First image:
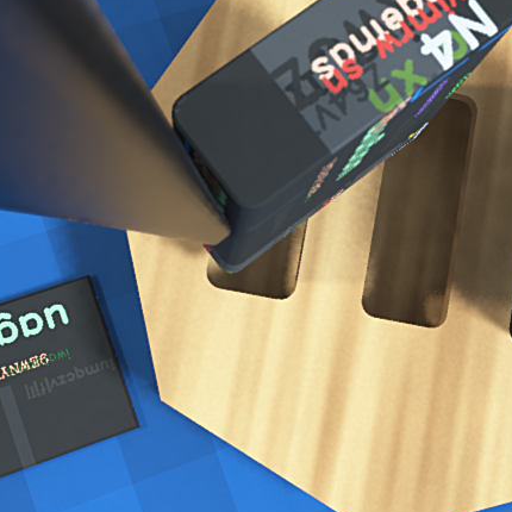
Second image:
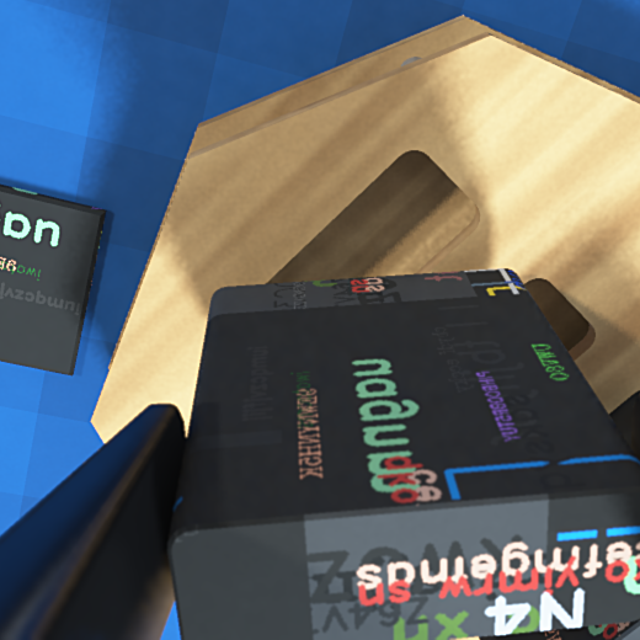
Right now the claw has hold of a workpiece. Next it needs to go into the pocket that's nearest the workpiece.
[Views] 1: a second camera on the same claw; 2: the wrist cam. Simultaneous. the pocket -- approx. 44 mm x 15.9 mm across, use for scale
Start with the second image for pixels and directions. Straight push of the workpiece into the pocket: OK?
Not yet. Twist the workpiece 42° anticlockwise, as seen from its rear end. Shift the workpiece 3 mm to the left and 4 mm nearer to the camera. Then push it straight in.
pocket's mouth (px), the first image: (271, 172)
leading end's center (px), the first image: (302, 168)
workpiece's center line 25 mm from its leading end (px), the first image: (323, 126)
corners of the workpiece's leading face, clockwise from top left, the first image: (173, 208), (372, 63), (425, 130), (229, 279)
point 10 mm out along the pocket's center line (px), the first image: (277, 159)
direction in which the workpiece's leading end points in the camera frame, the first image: [-0.15, 0.15, 0.98]
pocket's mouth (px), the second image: (341, 283)
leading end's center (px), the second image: (368, 325)
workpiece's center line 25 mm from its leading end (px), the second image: (387, 411)
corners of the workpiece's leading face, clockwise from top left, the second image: (209, 286), (519, 266), (517, 361), (219, 384)
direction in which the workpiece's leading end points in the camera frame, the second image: [-0.10, -0.38, 0.92]
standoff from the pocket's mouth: 8 mm
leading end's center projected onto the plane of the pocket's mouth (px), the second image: (363, 303)
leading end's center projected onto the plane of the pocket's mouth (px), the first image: (296, 177)
